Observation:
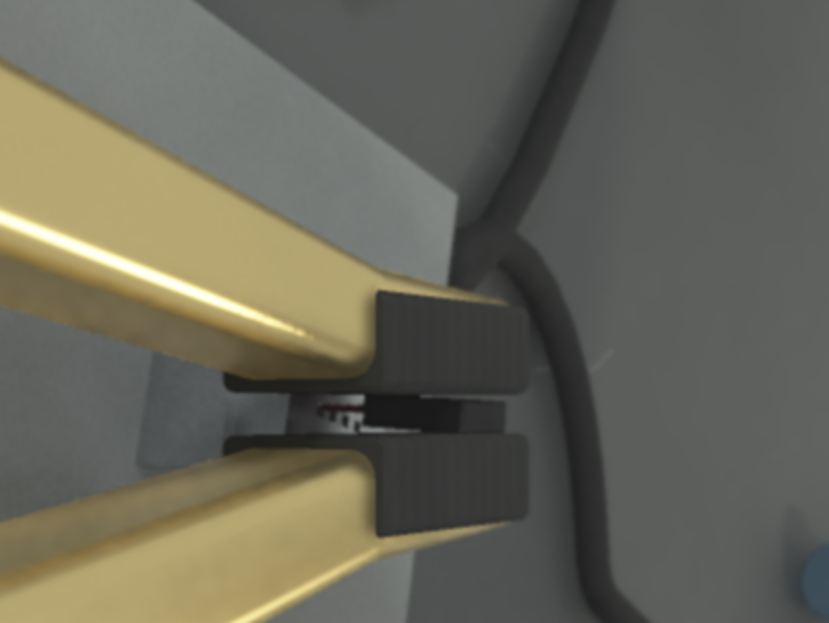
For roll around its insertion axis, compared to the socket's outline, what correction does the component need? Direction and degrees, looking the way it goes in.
Clockwise 14°

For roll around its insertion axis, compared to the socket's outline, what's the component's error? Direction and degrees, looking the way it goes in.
Counterclockwise 14°

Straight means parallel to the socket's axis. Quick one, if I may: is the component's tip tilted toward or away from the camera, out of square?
Toward

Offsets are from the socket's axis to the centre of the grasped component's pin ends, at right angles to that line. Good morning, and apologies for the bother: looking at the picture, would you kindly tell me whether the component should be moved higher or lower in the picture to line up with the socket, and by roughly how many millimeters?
Lower, by 1.2 mm

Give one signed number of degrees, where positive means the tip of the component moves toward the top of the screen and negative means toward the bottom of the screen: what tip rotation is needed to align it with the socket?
-4

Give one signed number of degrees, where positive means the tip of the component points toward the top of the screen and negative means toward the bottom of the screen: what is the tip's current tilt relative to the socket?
4
